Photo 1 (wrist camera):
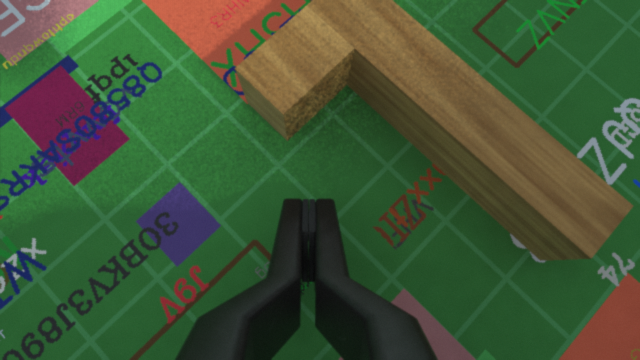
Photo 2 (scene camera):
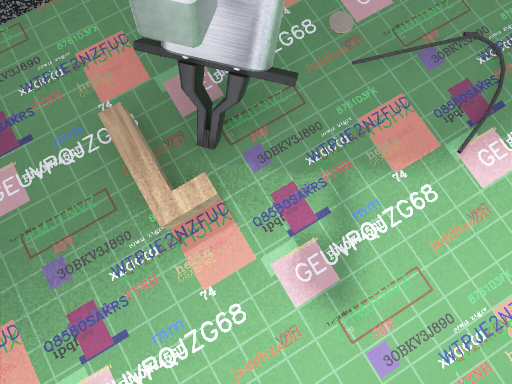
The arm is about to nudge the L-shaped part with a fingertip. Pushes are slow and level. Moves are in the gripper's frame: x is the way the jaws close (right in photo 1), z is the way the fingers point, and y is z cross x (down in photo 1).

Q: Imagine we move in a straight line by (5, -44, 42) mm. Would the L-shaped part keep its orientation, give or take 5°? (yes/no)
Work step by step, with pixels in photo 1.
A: The push goes from (308, 224) to (325, 36).
In photo 1, it goes mostly up.
The center of mass is at (415, 108). Projected to the push's height, it's at (411, 114).
The push's line passes left of the center of mass.
Pushing up, left of the center of mass, turns it clockwise.
Answer: no
